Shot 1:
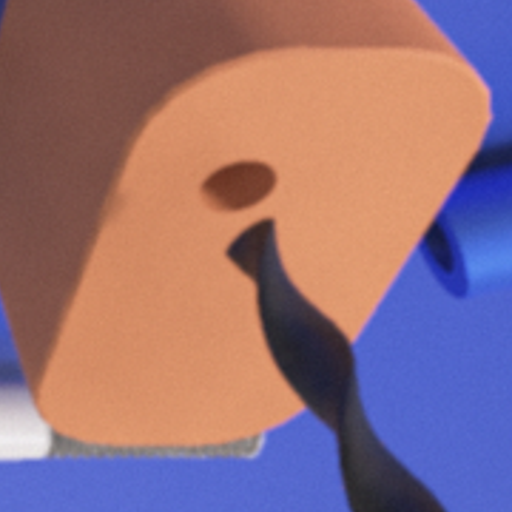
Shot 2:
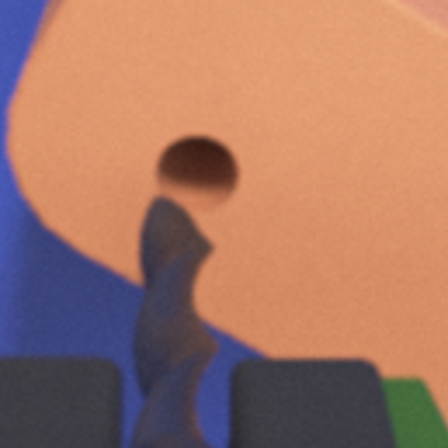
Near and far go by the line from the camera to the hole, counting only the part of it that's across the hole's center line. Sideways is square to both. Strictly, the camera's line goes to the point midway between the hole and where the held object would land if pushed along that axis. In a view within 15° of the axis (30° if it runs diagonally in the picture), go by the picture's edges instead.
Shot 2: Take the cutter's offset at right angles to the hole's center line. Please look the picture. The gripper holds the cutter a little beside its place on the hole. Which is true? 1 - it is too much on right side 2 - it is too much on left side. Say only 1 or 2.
2
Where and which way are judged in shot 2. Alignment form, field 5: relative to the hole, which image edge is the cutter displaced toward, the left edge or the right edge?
Left edge
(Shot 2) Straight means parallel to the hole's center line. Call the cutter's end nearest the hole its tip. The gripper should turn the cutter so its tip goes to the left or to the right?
So the tip goes to the right.
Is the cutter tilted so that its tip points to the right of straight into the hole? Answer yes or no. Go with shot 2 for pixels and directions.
no
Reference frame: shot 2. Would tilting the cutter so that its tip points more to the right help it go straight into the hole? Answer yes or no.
yes
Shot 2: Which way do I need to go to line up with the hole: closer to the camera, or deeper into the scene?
Closer to the camera.
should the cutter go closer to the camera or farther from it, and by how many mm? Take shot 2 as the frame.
closer to the camera, 1.4 mm
